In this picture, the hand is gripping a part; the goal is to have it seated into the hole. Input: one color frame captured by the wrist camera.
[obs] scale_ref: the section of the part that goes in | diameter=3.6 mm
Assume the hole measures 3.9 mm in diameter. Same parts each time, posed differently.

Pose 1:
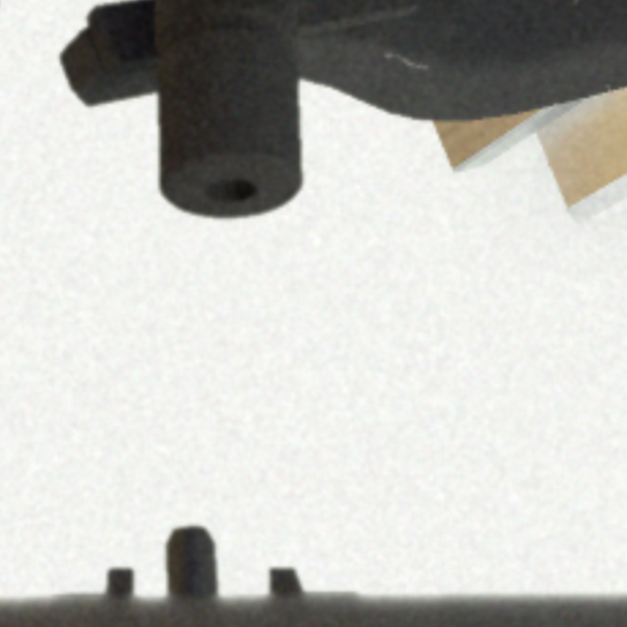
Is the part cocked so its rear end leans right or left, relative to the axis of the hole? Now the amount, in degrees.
right, 2°

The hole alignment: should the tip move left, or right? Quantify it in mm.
right, 3.6 mm

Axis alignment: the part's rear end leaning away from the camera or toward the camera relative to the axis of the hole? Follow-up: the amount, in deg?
away, 2°

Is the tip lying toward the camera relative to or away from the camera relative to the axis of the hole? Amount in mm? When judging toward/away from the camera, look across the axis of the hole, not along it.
toward, 0.2 mm
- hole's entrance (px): x=231, y=191

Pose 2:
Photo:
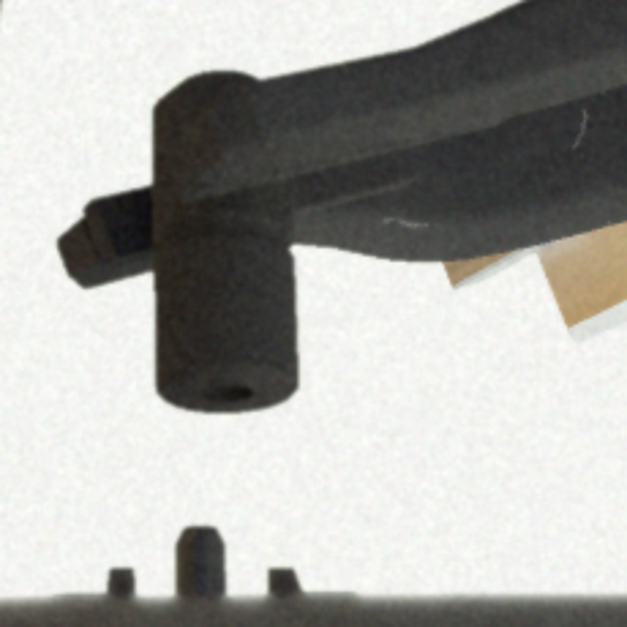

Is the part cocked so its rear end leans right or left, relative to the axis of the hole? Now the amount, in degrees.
0°

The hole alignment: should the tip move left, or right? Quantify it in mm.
right, 2.2 mm

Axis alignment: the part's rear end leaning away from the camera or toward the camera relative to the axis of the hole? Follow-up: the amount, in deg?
0°

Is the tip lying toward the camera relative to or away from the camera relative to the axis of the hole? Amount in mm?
toward, 3.2 mm
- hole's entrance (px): x=227, y=393

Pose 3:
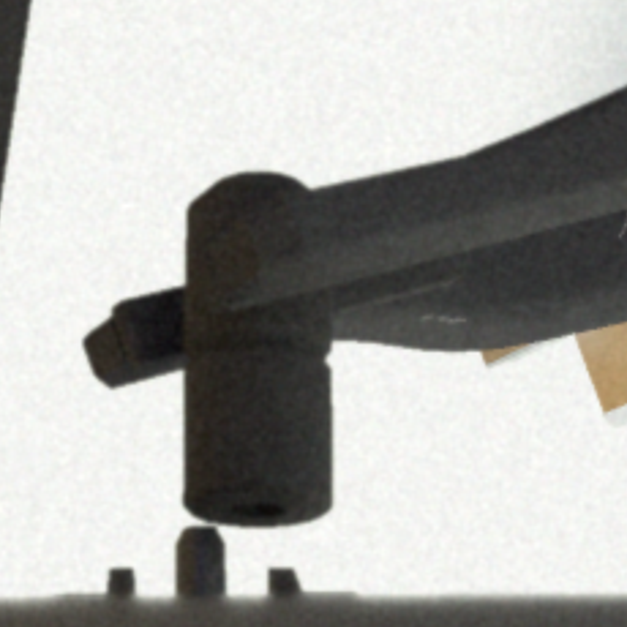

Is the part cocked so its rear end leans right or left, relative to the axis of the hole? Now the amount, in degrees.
right, 1°

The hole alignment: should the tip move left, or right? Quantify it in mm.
right, 4.0 mm

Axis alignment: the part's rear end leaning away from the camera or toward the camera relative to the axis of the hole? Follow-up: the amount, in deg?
0°

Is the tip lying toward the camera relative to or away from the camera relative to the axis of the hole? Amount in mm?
away, 0.3 mm
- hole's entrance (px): x=257, y=510
